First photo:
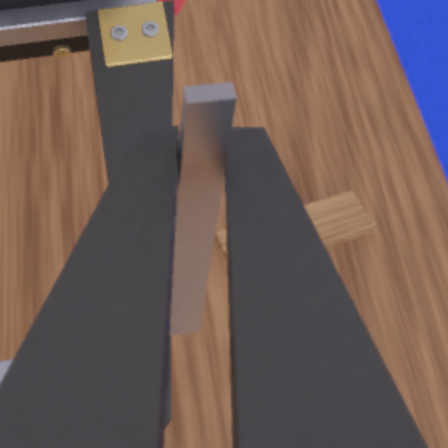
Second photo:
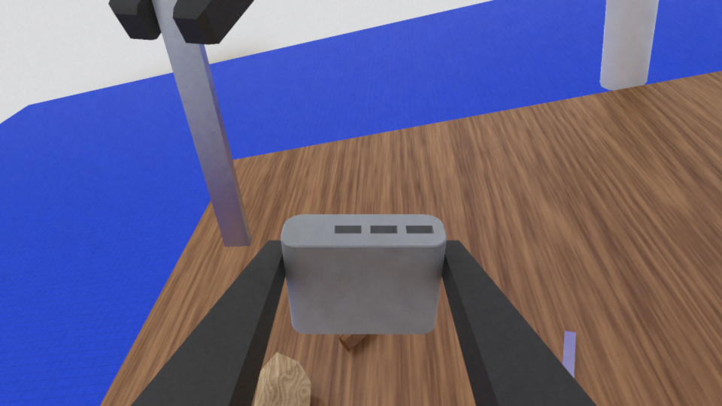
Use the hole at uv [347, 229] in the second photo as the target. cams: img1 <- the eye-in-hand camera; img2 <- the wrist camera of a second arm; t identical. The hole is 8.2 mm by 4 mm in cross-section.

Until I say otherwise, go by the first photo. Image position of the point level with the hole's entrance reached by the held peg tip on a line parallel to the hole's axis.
(181, 329)
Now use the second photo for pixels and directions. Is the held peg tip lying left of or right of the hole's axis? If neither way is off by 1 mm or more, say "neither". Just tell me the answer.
left
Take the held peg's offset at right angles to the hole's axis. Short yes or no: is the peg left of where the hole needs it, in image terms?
Yes
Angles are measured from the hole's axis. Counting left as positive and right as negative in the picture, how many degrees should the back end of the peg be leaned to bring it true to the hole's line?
-3°
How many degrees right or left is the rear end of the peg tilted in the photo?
3° left.
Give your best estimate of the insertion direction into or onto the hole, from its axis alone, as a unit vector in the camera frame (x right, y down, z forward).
[0.00, 0.84, 0.55]
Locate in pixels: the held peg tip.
(238, 243)
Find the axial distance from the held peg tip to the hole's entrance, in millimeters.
1.3 mm
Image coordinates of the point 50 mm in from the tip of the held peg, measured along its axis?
(191, 69)
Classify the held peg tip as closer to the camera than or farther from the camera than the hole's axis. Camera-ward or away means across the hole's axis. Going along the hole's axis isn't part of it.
closer
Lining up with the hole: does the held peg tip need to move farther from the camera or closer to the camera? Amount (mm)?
farther, 2.4 mm
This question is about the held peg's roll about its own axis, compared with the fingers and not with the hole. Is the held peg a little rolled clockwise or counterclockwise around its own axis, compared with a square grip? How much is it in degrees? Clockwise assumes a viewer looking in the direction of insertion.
counterclockwise, 11 deg
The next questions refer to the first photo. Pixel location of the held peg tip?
(181, 326)
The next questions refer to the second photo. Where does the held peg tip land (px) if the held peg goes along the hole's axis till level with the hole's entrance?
(239, 246)
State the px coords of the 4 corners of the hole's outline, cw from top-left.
(334, 225), (361, 225), (361, 233), (334, 233)
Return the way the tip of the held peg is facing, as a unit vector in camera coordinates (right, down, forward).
[0.04, 0.82, 0.58]
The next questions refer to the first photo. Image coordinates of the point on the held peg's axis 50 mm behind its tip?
(196, 205)
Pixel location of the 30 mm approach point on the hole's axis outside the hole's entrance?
(19, 341)
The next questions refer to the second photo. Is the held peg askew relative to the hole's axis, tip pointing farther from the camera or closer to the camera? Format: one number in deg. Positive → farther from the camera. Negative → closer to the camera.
1
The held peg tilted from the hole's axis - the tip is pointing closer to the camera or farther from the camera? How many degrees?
farther, 1 deg
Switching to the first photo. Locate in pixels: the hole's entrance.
(39, 394)
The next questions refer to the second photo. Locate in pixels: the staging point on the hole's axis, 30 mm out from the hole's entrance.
(345, 138)
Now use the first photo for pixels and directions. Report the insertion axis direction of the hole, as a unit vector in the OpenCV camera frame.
[-0.01, 0.62, 0.78]
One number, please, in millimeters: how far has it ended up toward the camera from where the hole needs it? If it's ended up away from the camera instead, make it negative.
-7.9 mm
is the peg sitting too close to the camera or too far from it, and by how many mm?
too far from the camera, 7.9 mm
